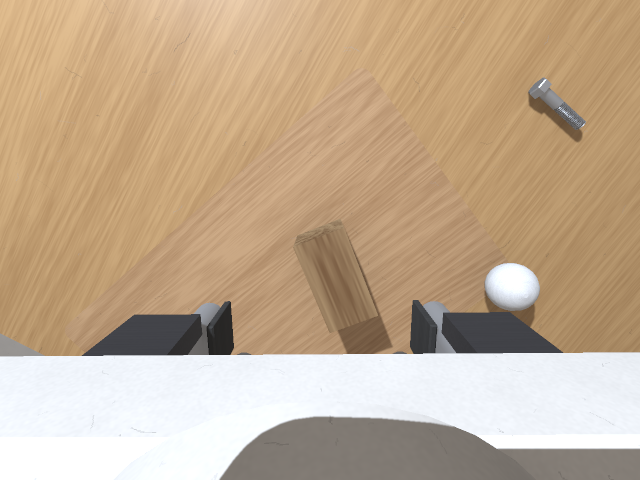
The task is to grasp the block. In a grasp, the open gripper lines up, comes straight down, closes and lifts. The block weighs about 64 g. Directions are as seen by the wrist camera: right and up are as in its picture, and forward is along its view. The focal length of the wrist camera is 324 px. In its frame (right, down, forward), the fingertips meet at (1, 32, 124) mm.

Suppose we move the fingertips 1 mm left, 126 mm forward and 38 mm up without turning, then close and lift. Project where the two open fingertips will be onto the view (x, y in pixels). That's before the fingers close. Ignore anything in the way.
(275, 232) and (363, 231)

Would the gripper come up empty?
No

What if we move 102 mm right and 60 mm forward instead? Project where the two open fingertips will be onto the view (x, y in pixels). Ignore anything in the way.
(441, 297) and (561, 296)

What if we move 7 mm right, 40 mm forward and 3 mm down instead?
(268, 310) and (403, 309)
